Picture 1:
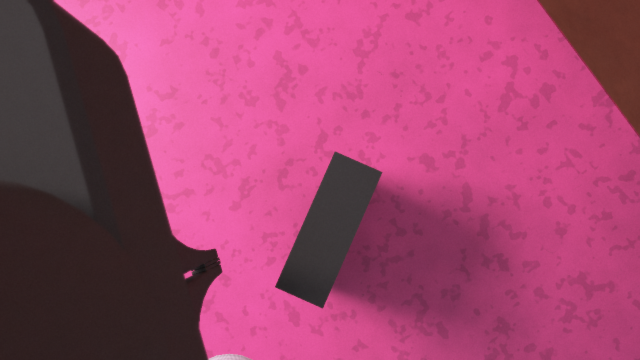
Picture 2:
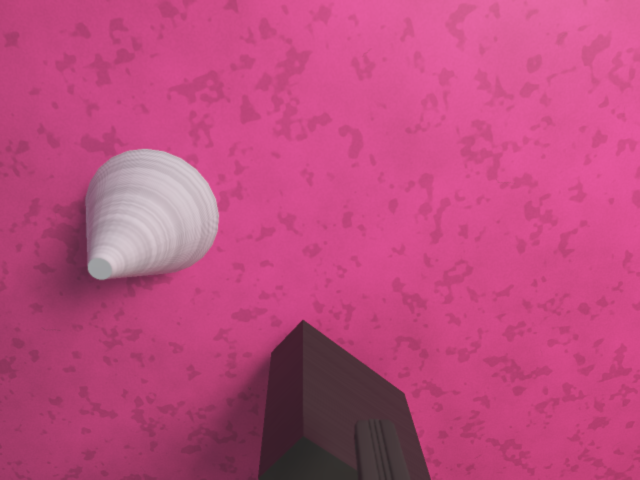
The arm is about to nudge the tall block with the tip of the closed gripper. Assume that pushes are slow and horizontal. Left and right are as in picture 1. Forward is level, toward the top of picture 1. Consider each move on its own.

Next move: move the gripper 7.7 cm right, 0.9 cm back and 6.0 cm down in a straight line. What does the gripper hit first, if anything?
The tall block

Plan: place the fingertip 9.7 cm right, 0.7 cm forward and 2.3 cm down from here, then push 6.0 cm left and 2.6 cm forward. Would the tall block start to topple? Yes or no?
Yes

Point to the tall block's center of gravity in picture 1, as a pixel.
[327, 227]

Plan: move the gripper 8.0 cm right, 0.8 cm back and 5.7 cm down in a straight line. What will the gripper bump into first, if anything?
The tall block

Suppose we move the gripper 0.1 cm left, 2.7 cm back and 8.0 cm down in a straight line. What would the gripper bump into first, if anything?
Nothing

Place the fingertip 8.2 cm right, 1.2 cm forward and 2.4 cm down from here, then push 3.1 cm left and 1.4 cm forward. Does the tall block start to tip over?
Yes

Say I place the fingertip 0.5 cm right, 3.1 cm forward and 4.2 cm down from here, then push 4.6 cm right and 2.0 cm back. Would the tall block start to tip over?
Yes.

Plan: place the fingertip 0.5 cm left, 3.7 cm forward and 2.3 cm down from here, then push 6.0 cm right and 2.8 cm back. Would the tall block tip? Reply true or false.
true
